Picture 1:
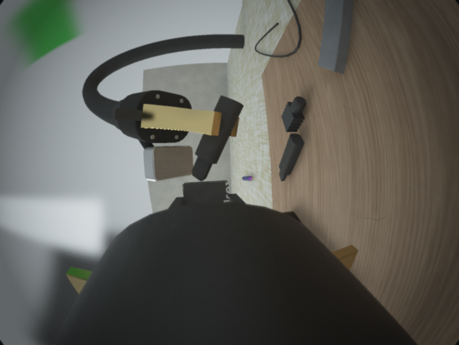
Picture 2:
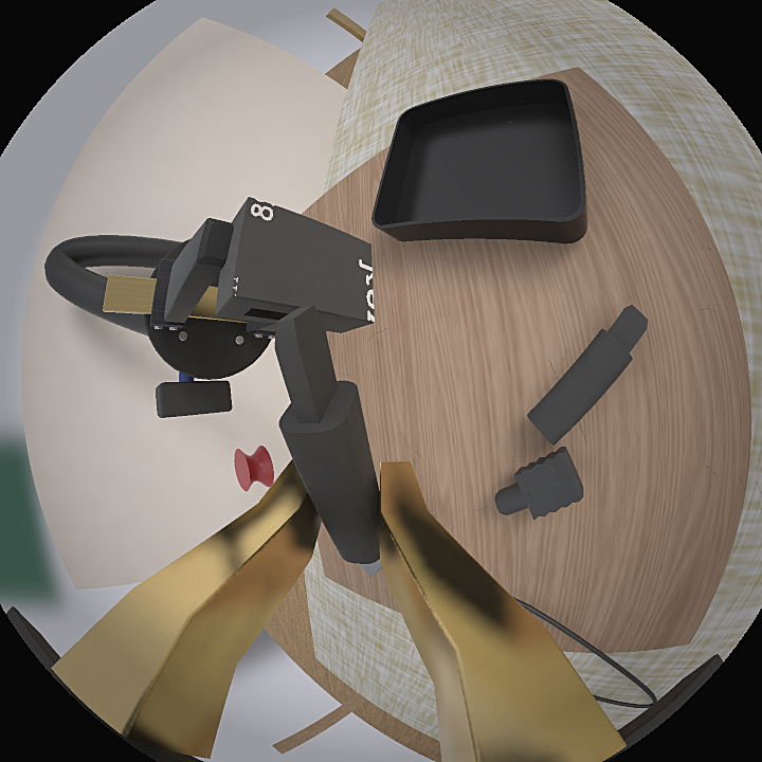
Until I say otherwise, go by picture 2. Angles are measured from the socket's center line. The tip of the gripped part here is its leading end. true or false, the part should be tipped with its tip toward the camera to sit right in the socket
false
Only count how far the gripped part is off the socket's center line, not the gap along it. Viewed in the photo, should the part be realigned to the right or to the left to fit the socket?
Left
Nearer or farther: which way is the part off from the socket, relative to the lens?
Nearer
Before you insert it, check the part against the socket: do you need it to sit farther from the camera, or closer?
Farther
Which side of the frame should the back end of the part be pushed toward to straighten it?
Left
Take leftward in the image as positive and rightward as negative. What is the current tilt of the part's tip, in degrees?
15°
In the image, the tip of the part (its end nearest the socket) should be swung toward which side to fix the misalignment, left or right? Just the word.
right
